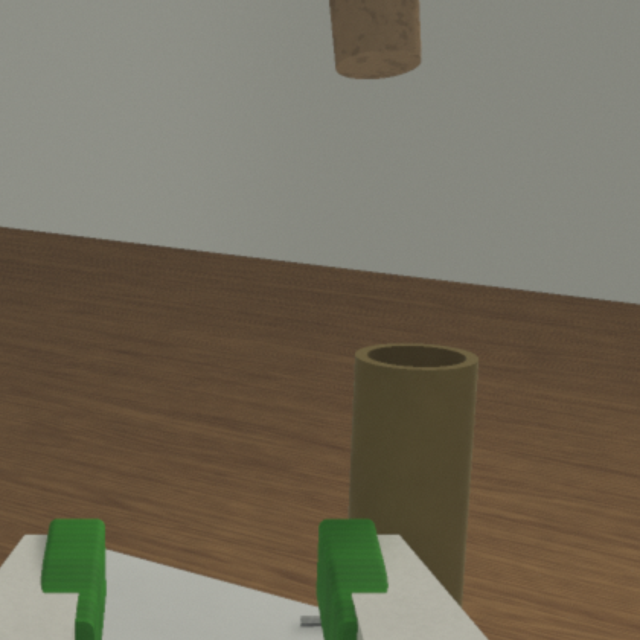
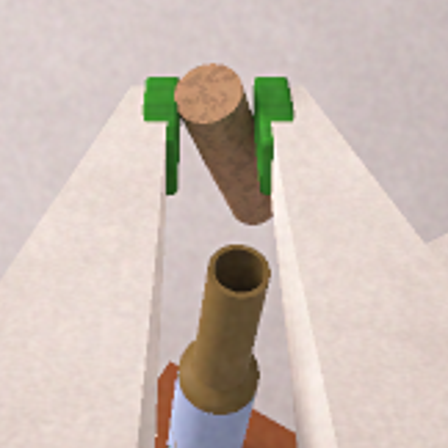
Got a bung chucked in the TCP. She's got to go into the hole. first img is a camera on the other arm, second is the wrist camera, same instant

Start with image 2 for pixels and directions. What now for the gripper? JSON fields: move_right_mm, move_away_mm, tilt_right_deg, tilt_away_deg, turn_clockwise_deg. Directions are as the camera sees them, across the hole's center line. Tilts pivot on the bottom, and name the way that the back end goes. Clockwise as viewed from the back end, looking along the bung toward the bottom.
{"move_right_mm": -0.3, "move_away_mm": 7.1, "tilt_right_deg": 16, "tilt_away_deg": 15, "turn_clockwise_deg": 0}
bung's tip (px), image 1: (378, 65)
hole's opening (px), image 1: (416, 356)
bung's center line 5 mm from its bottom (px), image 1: (375, 26)
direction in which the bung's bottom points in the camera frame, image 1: [0.06, 0.99, -0.08]
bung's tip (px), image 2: (254, 202)
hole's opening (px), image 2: (239, 270)
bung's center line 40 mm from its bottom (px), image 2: (214, 107)
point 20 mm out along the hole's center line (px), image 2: (249, 221)
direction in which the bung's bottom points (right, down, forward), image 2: [0.23, 0.58, 0.78]
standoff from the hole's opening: 36.2 mm
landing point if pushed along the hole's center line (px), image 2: (235, 294)
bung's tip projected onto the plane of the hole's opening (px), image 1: (365, 349)
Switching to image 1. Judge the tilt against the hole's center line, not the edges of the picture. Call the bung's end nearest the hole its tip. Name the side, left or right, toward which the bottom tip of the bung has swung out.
right
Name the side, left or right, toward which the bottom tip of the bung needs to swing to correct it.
left
